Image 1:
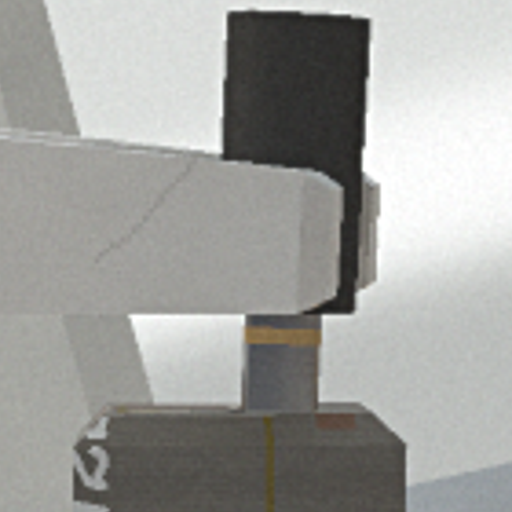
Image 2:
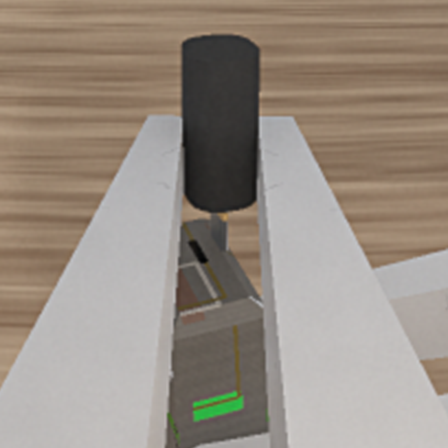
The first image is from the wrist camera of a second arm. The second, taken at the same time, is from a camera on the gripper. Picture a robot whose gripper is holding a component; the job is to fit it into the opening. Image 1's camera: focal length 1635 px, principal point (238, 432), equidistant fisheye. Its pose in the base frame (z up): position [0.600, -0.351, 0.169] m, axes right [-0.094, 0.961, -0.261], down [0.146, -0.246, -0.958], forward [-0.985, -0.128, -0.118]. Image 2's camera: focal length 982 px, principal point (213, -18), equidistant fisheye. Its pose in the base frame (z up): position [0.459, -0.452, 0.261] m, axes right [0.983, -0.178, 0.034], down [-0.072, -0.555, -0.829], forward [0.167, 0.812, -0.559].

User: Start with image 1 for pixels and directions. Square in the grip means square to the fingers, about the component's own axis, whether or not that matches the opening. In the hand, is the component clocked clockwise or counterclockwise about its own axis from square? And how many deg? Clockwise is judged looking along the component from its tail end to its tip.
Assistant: Counterclockwise, 19°
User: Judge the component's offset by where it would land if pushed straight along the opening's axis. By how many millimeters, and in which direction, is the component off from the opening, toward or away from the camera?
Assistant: 3.3 mm toward the camera
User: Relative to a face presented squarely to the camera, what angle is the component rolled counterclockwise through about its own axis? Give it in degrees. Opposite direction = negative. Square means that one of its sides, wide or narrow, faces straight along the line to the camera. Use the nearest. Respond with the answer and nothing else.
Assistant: +5
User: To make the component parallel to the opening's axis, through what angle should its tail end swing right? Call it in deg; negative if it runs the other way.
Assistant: -3
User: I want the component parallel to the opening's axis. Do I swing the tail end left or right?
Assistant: Left
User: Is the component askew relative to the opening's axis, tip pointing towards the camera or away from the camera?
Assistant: Away
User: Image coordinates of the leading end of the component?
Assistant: (278, 410)
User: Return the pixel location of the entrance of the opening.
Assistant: (267, 410)
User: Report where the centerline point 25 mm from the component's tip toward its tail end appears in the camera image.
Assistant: (296, 72)
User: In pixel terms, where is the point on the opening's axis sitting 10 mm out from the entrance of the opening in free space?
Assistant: (266, 279)
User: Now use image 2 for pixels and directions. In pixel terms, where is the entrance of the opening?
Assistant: (198, 251)
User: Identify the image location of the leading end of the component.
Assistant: (219, 242)
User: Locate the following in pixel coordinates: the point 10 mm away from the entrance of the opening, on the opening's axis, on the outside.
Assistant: (193, 191)
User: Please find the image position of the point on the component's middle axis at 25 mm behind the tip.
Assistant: (220, 77)
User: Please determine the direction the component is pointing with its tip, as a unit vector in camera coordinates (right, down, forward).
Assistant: [0.00, 0.96, 0.27]
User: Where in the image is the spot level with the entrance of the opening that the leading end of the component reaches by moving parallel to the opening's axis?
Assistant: (219, 243)
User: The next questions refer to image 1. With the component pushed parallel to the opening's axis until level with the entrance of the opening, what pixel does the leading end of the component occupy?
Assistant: (278, 414)
